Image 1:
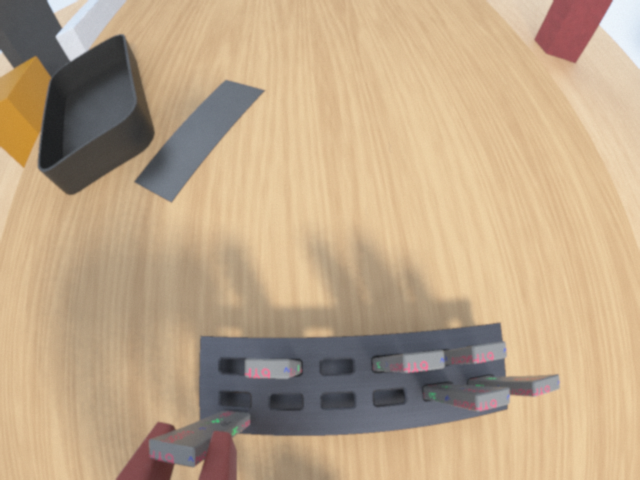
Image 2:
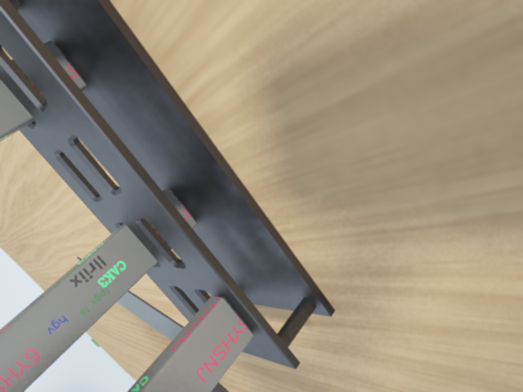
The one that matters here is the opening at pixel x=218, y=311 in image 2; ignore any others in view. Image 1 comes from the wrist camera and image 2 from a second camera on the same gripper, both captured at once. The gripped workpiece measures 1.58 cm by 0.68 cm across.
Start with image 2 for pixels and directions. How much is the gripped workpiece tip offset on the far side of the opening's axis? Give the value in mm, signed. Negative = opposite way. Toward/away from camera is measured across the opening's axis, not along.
-9.1
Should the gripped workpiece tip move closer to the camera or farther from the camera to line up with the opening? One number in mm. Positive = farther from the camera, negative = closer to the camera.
9.1
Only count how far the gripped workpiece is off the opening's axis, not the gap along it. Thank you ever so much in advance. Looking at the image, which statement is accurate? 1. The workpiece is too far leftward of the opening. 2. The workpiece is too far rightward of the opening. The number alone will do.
2
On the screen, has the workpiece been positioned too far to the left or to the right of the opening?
It has been positioned too far to the right.
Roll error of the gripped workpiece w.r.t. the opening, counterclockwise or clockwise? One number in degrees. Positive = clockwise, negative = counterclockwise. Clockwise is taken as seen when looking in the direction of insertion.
1.5
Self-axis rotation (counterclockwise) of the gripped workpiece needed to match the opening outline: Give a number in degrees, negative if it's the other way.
1.5
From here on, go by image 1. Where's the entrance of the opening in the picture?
[234, 400]
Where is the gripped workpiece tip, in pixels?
[235, 417]
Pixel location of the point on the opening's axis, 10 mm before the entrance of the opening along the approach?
[229, 401]
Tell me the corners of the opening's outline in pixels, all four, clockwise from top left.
[219, 391], [249, 393], [250, 407], [219, 406]
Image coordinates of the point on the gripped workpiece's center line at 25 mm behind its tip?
[222, 425]
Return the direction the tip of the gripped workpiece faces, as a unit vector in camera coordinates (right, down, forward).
[0.00, 0.37, 0.93]
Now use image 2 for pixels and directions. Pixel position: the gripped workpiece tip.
[234, 314]
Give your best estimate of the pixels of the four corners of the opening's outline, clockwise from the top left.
[195, 291], [207, 292], [241, 332], [227, 329]
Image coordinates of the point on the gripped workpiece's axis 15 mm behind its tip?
[198, 357]
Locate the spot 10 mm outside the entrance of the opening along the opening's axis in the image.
[195, 337]
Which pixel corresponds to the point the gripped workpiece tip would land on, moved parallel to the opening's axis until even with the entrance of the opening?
[234, 314]
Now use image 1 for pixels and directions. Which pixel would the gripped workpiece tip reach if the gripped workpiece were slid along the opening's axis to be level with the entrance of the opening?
[236, 417]
